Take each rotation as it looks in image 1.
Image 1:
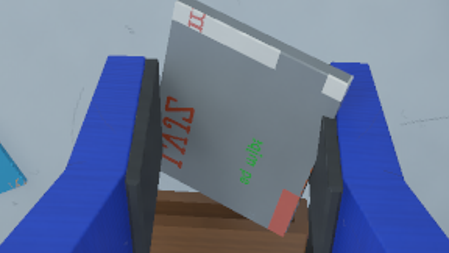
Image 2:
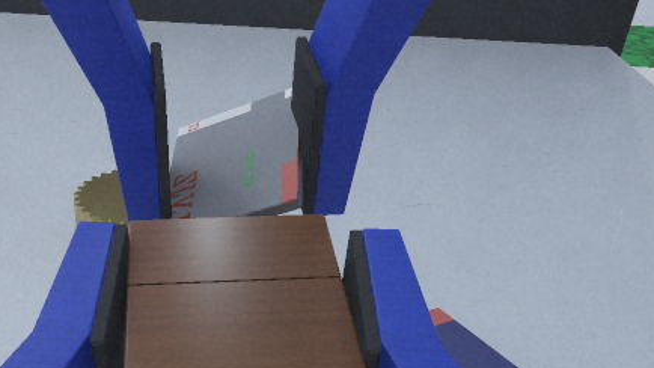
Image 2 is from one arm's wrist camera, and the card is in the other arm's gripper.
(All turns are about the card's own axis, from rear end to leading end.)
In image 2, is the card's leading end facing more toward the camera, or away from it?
toward
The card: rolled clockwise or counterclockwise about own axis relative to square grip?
clockwise
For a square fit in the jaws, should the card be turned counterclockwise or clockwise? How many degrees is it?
25.4 degrees counterclockwise
